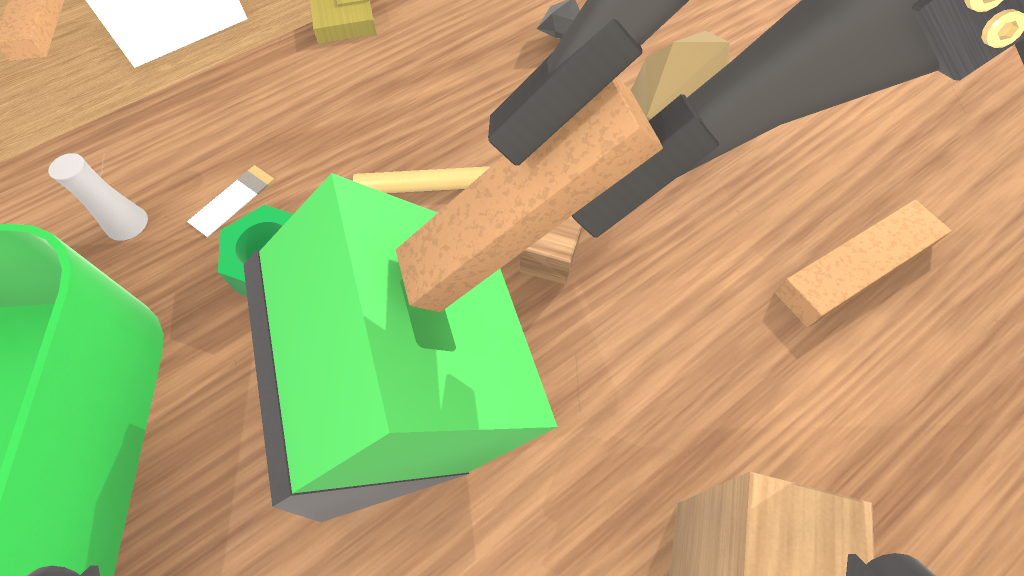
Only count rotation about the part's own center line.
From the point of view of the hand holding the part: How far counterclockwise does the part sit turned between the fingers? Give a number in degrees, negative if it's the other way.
28
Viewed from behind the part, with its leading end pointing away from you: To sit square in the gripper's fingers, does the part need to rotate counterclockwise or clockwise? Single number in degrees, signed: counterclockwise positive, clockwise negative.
-28
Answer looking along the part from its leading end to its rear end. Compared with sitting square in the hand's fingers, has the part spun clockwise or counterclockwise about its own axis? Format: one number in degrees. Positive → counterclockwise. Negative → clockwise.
-28
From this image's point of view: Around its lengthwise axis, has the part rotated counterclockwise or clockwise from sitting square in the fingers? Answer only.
counterclockwise
